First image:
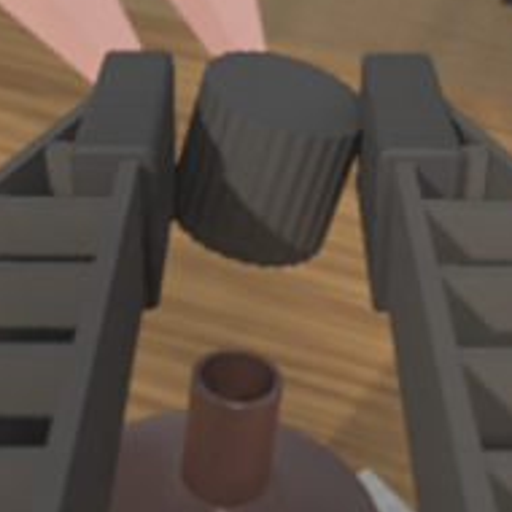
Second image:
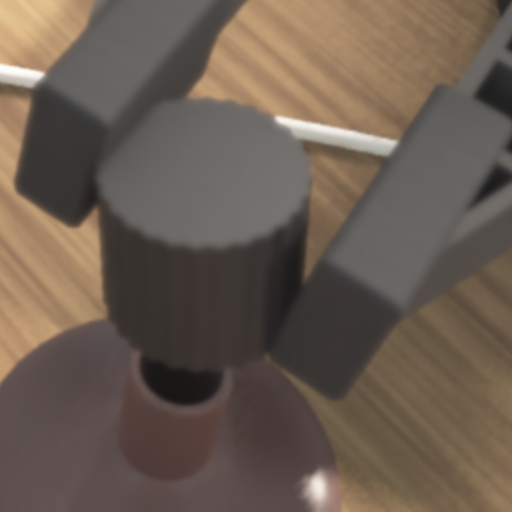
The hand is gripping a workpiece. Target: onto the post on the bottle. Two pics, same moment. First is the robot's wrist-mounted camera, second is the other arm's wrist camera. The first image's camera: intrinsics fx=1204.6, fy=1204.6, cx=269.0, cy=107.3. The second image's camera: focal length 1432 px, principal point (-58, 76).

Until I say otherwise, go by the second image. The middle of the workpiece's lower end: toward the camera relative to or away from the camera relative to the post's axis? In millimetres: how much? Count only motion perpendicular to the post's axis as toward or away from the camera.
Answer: Toward, 3.5 mm
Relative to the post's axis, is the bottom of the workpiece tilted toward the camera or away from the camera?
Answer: Toward
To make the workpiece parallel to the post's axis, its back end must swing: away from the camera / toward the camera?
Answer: Toward
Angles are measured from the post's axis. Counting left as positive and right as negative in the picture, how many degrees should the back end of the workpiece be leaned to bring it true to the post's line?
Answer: -8°
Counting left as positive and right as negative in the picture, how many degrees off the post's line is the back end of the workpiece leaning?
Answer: 8°
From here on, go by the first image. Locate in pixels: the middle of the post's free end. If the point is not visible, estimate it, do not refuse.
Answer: (237, 376)
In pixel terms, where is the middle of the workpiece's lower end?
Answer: (246, 217)
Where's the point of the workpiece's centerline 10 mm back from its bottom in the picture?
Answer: (271, 141)
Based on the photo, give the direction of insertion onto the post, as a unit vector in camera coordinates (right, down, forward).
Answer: [-0.12, 0.89, 0.43]
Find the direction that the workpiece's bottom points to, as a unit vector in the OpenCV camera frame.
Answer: [-0.28, 0.85, 0.44]
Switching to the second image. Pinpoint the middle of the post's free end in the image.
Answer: (181, 368)
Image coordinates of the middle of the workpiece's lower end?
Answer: (201, 292)
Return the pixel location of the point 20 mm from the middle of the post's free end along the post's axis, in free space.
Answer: (208, 256)
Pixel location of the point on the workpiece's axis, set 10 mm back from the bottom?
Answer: (202, 218)
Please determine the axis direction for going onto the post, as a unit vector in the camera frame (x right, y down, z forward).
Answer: [0.00, 0.67, 0.74]
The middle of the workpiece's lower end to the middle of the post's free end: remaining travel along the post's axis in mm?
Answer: 19.1 mm
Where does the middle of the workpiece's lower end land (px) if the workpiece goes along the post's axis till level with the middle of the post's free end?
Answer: (175, 396)
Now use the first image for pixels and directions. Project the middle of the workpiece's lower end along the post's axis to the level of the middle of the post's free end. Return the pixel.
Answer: (228, 357)
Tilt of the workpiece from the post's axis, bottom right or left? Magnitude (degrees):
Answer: Left, 9°
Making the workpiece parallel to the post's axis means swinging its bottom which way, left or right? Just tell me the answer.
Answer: Right
